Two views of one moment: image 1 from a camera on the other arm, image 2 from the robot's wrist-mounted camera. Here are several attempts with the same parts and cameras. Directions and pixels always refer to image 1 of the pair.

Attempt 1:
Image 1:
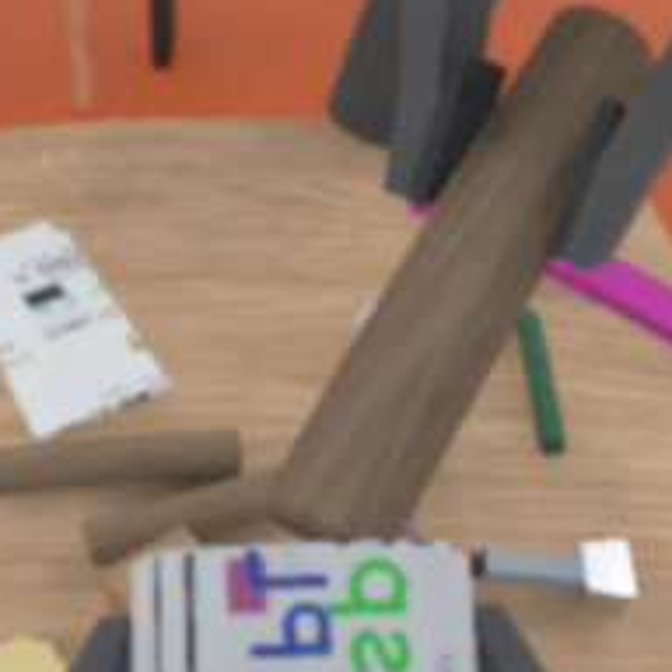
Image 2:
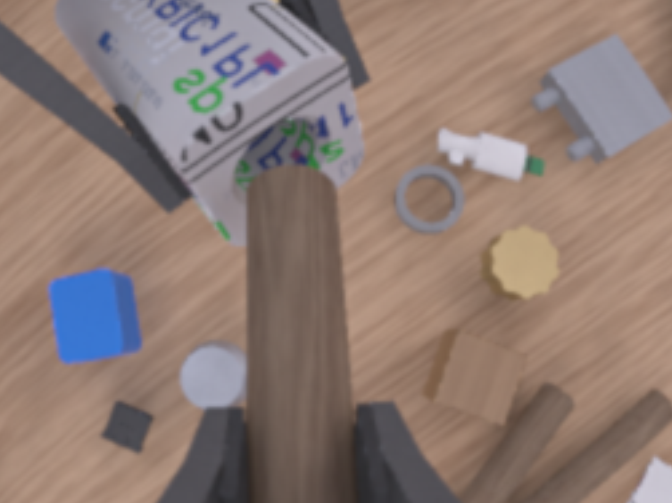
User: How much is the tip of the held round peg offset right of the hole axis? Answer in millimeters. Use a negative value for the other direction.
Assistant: 2.0
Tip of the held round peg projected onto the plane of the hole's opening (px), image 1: (319,584)
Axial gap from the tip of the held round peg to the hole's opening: 5.7 mm

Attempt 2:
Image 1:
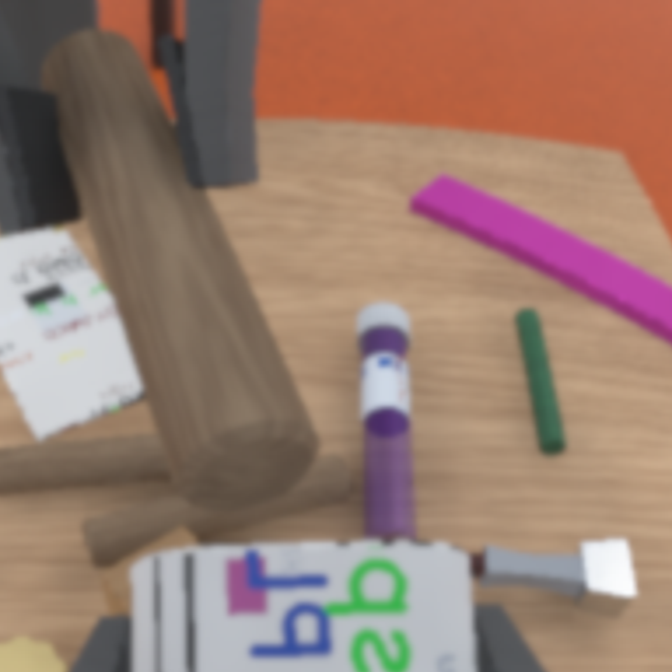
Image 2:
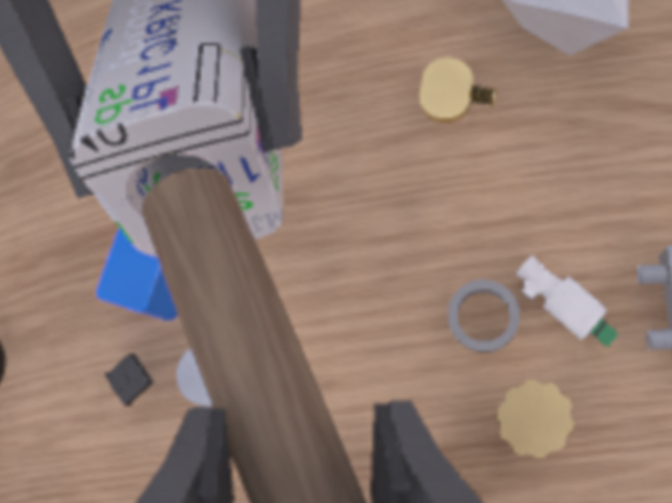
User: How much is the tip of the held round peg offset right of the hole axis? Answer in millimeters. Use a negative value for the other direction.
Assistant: -6.0
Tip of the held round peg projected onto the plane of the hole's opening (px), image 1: (255,568)
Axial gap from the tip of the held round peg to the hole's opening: 11.4 mm

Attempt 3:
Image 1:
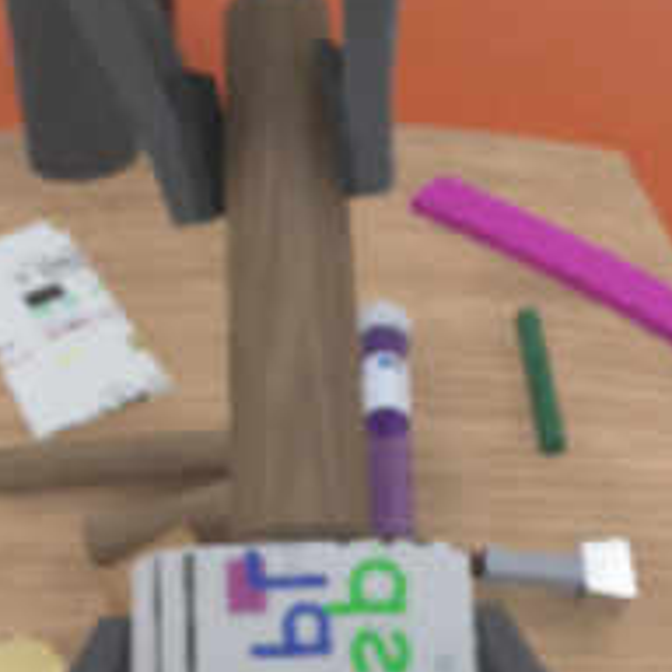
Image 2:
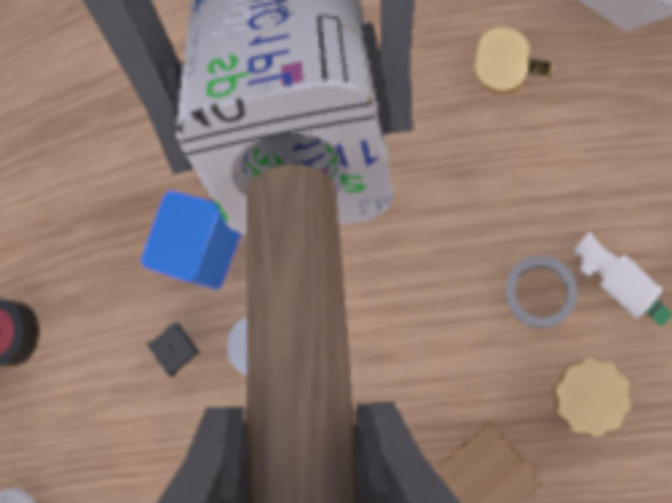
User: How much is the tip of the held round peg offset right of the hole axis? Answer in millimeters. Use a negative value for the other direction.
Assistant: 0.0
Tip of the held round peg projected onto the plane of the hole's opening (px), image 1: (303,583)
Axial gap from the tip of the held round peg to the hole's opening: 4.2 mm

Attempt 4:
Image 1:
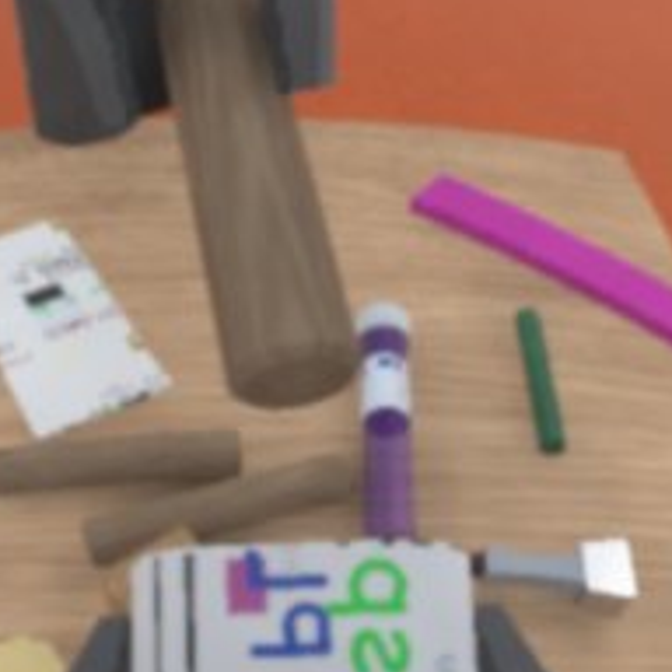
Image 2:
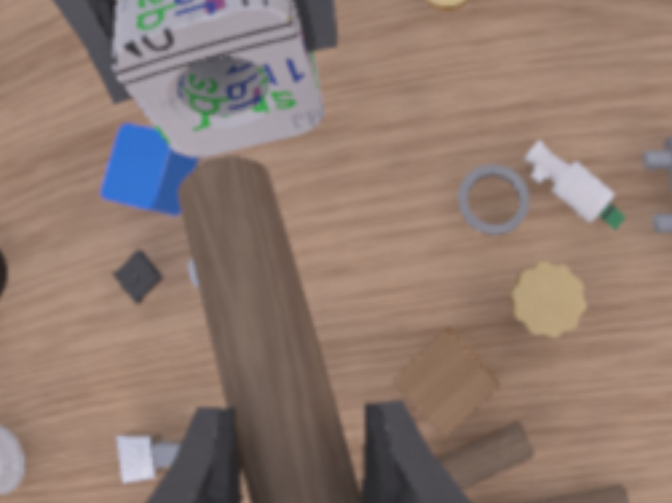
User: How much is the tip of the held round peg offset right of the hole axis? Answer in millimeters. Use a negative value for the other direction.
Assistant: 0.2
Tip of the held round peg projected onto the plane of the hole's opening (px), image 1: (304,577)
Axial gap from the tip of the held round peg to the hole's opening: 26.3 mm

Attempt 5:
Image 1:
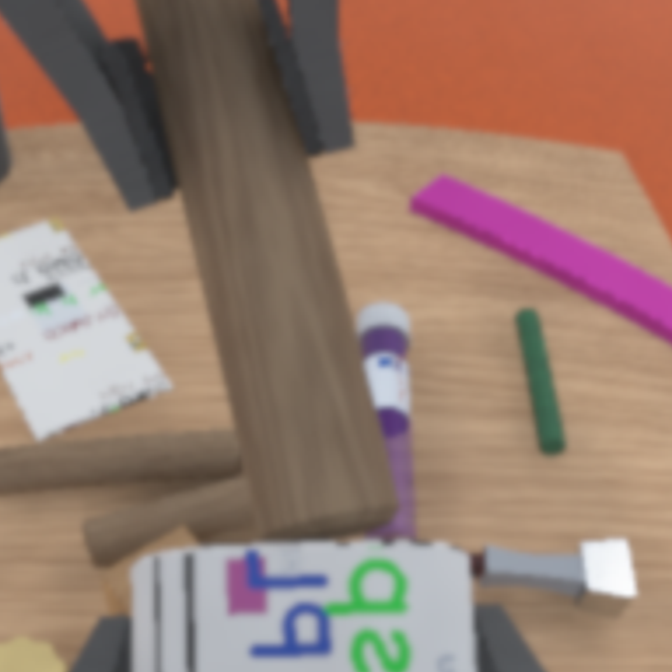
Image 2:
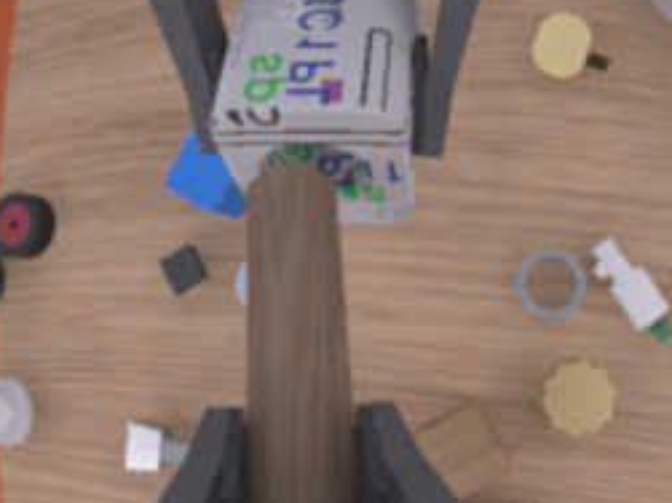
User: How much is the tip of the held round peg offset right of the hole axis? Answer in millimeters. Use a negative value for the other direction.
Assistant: 4.0
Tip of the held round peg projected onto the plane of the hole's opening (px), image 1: (334,577)
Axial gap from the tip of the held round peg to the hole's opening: 5.5 mm
